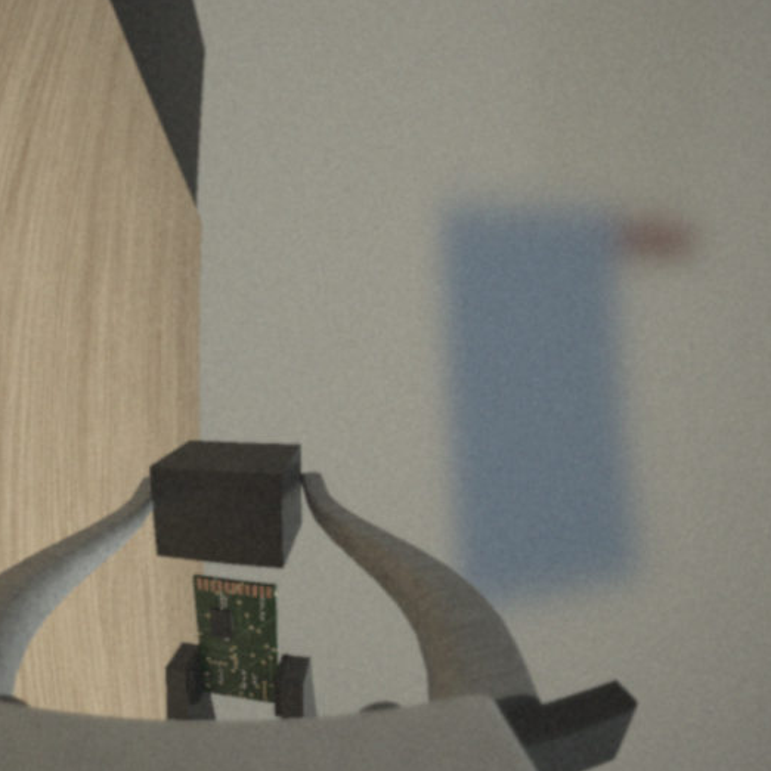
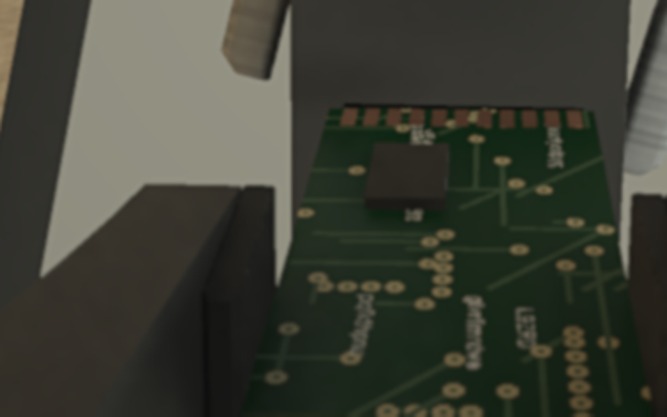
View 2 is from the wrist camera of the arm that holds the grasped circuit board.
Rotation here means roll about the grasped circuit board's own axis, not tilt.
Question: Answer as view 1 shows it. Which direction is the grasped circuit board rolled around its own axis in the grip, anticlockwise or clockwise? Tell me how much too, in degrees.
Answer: 1 deg clockwise

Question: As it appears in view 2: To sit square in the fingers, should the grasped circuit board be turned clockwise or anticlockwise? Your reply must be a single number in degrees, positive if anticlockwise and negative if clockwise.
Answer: -1

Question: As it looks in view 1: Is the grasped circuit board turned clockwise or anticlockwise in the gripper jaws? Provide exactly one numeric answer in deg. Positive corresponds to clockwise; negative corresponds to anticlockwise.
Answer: 1
